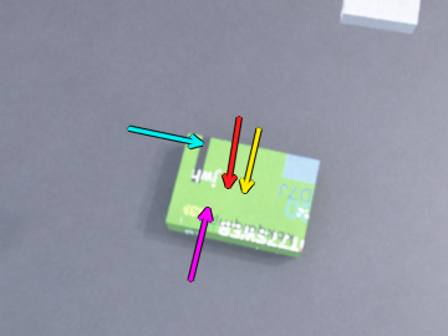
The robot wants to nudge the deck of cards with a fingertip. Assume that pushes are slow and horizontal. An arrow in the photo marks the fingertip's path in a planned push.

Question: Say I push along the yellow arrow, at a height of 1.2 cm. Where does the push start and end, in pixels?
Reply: From (258, 129) to (244, 191)

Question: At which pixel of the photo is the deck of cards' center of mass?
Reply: (243, 195)

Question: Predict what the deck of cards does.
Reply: It slides along with almost no turn.
